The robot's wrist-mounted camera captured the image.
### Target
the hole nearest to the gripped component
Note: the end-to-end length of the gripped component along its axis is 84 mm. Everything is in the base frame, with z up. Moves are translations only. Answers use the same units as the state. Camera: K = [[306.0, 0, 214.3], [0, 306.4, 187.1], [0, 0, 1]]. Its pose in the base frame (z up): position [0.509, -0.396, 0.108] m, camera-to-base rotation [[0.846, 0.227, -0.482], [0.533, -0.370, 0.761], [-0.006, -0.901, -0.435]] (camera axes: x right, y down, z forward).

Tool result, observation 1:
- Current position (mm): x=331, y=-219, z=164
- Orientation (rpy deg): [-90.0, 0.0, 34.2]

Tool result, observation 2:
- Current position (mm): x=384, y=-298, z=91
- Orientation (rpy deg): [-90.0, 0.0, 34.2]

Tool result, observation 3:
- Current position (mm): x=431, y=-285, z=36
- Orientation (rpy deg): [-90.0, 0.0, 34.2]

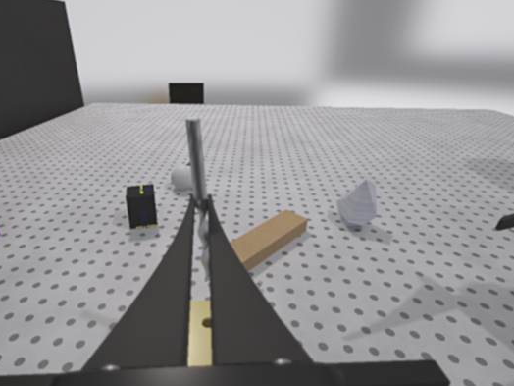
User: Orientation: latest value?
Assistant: [-90.0, 0.0, 34.2]
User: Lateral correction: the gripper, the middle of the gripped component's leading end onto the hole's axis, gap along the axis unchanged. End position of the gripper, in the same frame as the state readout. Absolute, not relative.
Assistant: x=427, y=-281, z=36
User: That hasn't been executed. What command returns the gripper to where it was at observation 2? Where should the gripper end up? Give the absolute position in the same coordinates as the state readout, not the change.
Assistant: x=384, y=-298, z=91
